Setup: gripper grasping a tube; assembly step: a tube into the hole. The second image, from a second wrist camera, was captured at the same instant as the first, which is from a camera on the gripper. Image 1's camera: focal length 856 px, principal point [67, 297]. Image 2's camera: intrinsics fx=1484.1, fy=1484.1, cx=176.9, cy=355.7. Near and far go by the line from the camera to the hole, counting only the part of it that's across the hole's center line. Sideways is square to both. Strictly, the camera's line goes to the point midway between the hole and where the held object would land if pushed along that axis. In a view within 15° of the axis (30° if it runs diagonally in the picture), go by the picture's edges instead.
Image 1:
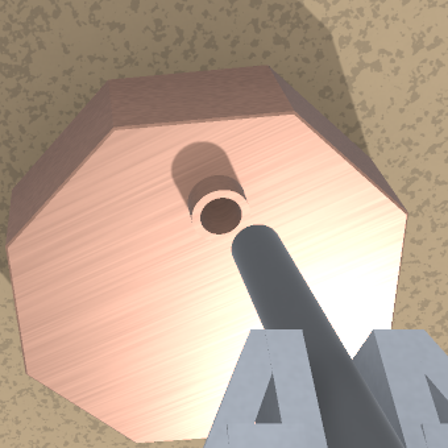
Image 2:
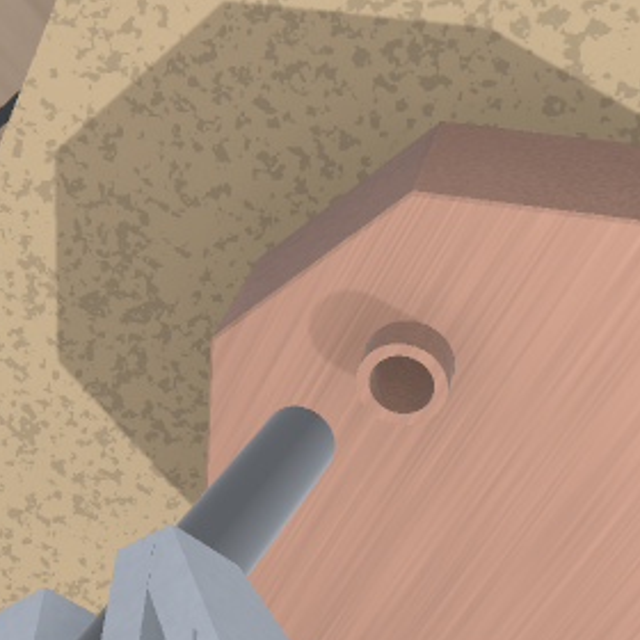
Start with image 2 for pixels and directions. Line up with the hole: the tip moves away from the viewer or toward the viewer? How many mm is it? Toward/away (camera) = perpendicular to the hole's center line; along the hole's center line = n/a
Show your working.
Image 2: tip at [299, 440], hole at [401, 385]
Image 1: tip at [256, 247], hole at [221, 216]
Let g be the gap along the axis, d the offset away from image 2's camera, and s the offset to the right in image 2
s ≈ -7.2 mm
In image 2 it looks 7.5 mm out along the axis: 0.5 g + 0.87 d + 0.04 s = 7.5
In image 1 it looks 3.2 mm across the axis (right is positive): -0.96 d + 0.29 s = 3.2
Solving: g = 25.2 mm, d = -5.5 mm
Answer: away, 5.5 mm
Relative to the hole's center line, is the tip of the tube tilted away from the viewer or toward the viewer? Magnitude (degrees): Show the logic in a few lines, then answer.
If it were straight, the tube would be seen about 33° from end-on
It's seen about 29° from end-on
Its rear end leans 33 - 29 = 4° toward the viewer, so its tip points away from the viewer
Answer: away, 4°
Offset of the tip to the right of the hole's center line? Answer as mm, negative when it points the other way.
-7.2
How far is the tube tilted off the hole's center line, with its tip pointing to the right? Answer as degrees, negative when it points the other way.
7
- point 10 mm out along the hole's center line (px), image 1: [230, 247]
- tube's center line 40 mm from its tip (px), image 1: [340, 412]
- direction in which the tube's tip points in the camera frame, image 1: [0.01, -0.43, 0.90]
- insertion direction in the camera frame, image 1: [0.00, -0.56, 0.83]
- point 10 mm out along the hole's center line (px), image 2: [385, 433]
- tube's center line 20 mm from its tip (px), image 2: [218, 541]
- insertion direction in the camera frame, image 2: [0.28, -0.45, 0.84]
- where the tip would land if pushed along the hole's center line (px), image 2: [352, 316]
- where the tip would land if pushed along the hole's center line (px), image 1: [226, 165]
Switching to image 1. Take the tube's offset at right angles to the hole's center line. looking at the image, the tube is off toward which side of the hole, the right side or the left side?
the right side
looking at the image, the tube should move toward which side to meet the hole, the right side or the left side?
the left side
